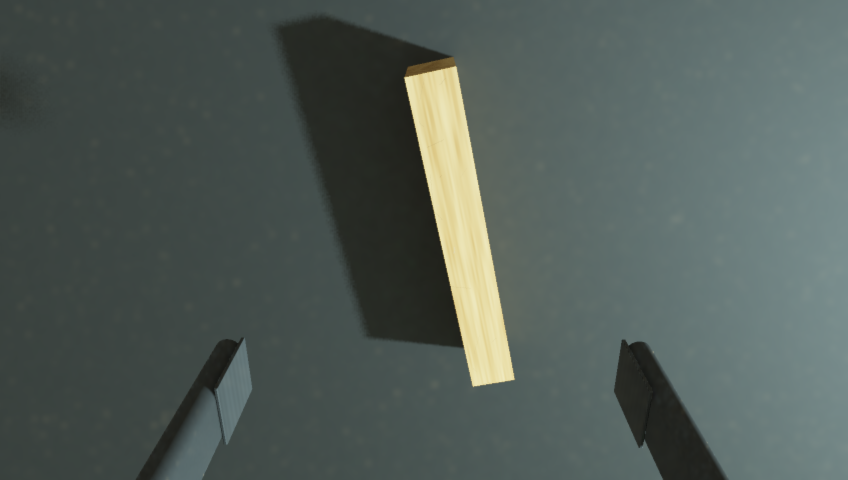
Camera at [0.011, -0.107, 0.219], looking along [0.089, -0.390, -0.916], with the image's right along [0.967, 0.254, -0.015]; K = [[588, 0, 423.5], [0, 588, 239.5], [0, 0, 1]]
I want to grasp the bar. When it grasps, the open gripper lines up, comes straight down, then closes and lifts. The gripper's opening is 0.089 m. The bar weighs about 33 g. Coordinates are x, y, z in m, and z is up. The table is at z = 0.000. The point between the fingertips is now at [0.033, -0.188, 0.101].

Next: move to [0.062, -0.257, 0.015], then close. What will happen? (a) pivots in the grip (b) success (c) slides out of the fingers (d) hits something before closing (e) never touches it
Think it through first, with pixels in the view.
Open fingertips: [352, 388] and [562, 389]
Their height above the table: 0.015 m
Way in: clear.
Between the pads: nothing. They close 0.002 m to the side of it.
Answer: e

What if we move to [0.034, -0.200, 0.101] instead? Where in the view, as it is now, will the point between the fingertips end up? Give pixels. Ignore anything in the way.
[423, 403]

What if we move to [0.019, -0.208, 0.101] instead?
[358, 416]
